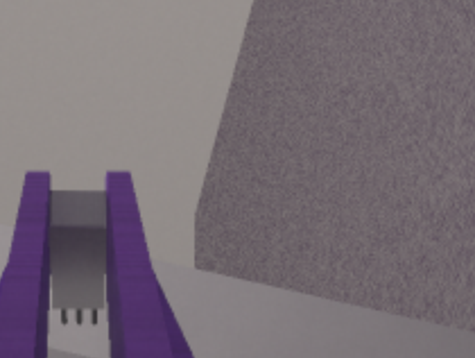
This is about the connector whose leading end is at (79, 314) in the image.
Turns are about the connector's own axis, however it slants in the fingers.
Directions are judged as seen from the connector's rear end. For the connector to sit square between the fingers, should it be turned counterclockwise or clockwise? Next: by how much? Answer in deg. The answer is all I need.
1° counterclockwise

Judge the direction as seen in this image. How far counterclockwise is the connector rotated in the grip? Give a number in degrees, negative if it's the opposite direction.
-1
